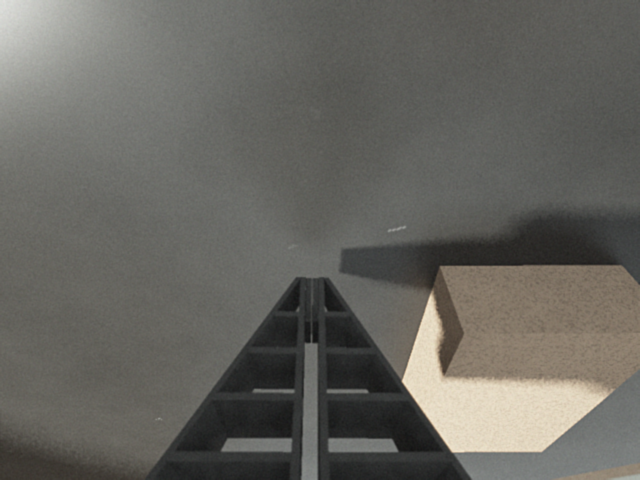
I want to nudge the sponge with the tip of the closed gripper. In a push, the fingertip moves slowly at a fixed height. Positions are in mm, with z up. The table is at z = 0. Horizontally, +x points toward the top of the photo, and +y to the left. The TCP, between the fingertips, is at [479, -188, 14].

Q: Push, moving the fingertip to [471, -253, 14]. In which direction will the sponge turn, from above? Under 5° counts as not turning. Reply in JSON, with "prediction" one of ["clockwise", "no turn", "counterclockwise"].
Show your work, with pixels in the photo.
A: The push goes from [312, 289] to [498, 303].
In the photo, it goes mostly right.
The center of mass is at [498, 372].
The push's line passes above the center of mass.
Pushing right, above the center of mass, turns it clockwise.
Answer: {"prediction": "clockwise"}

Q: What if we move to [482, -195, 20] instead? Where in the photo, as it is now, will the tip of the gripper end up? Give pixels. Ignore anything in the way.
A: [335, 299]
